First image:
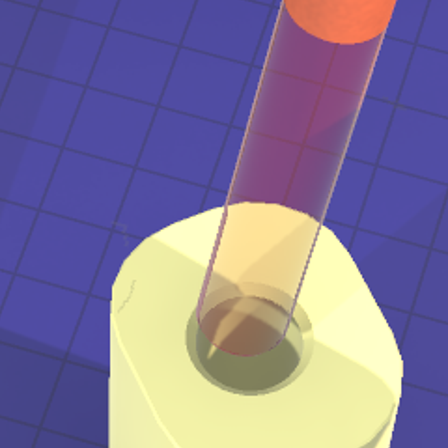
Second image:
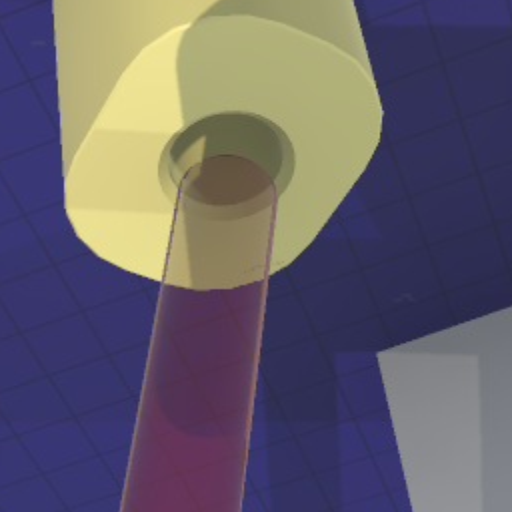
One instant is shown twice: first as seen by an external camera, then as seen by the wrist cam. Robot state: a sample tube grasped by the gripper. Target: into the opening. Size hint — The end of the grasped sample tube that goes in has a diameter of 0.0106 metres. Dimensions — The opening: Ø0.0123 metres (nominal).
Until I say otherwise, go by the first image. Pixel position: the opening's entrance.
(249, 338)
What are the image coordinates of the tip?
(240, 322)
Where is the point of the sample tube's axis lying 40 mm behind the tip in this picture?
(312, 86)
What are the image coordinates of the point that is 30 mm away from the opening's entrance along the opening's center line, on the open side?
(265, 200)
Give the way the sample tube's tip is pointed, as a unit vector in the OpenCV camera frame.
[-0.15, 0.55, 0.82]
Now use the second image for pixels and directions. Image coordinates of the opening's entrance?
(226, 167)
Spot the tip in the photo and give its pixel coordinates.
(228, 191)
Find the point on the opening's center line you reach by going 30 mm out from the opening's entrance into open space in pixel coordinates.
(259, 367)
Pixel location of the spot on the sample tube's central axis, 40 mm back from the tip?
(187, 468)
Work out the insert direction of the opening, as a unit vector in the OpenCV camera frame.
[-0.07, -0.75, 0.66]
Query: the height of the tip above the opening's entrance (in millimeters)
2.2 mm
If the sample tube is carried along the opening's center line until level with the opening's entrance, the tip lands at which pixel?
(226, 178)
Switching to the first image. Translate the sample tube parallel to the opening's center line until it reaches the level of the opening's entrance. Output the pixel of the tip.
(239, 331)
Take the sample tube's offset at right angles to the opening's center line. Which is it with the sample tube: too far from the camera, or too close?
Too far from the camera, 0.8 mm.
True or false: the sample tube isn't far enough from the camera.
False
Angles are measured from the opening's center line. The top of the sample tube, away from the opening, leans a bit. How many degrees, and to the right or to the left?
7° to the right
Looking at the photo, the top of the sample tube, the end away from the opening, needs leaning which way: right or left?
left
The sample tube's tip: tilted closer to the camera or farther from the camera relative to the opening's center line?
closer
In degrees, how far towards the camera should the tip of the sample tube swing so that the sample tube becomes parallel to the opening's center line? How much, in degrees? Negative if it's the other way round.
-9
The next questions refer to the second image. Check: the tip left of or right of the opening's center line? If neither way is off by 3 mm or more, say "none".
none
